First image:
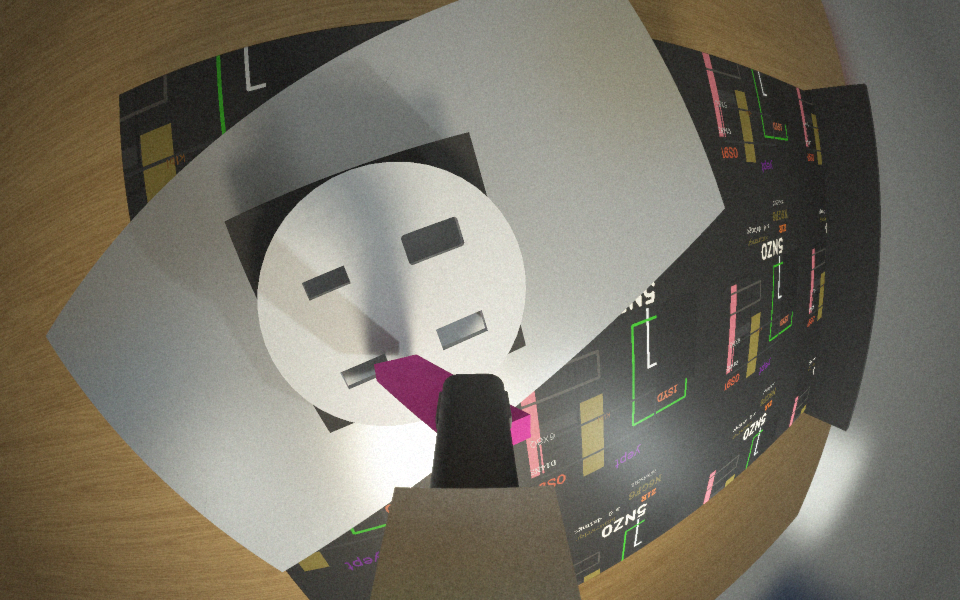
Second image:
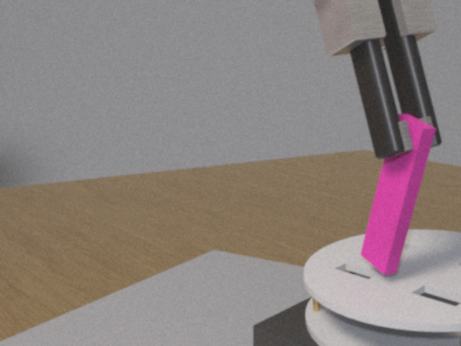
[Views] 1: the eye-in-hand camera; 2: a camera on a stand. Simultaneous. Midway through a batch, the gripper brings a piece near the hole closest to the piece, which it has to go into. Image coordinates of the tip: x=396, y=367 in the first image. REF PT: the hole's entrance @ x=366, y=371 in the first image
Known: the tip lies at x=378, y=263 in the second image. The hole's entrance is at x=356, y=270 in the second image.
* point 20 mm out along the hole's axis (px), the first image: x=370, y=388
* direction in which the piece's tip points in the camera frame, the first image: [-0.55, -0.12, 0.82]
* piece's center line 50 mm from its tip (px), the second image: x=396, y=194
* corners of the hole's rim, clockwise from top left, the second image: x=334, y=268, x=345, y=263, x=380, y=273, x=368, y=279
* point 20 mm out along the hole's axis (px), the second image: x=356, y=243
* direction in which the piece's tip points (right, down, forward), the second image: [-0.15, 0.92, 0.37]
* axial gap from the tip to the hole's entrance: 9.5 mm
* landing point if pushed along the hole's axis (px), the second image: x=378, y=277
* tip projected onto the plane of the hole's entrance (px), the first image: x=393, y=360
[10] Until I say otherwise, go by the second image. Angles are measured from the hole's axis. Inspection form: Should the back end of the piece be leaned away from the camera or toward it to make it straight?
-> The back end should be leaned 5° away from the camera.
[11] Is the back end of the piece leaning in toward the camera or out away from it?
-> toward
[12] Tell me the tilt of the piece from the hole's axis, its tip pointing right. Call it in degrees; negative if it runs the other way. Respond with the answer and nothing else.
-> -14
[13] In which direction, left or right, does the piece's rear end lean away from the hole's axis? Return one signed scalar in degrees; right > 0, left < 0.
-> +14
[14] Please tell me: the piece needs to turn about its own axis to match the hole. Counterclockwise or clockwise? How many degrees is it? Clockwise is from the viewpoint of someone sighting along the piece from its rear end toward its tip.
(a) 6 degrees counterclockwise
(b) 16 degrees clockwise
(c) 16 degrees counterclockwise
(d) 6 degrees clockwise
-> c
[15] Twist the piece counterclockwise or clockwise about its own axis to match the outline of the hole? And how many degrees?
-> counterclockwise, 16 degrees
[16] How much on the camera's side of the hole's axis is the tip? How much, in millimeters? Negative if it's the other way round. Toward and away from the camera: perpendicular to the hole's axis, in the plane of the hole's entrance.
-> +11.0
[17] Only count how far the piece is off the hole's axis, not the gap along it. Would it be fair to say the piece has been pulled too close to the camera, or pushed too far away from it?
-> pulled
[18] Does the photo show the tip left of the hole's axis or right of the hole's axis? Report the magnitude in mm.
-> right, 13.9 mm
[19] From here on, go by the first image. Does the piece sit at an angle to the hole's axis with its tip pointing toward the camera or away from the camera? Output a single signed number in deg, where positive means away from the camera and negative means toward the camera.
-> +6
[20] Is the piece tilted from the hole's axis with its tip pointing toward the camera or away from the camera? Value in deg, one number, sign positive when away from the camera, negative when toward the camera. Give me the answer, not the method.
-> +6
